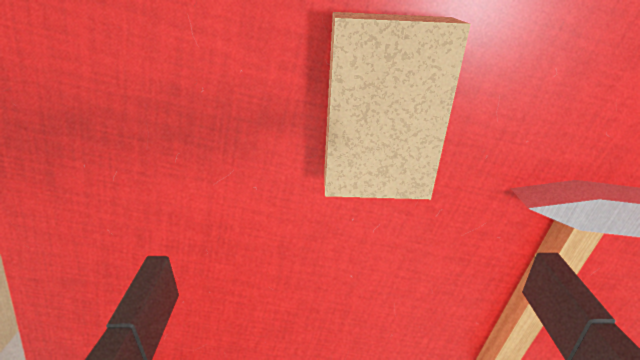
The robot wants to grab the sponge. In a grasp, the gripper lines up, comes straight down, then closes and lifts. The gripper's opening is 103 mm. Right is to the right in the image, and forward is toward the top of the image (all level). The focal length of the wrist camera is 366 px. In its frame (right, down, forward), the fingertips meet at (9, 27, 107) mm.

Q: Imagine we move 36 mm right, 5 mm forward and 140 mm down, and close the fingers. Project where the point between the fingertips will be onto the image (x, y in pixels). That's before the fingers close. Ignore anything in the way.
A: (392, 104)

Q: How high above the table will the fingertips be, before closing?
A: 5 mm

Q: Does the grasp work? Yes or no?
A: Yes
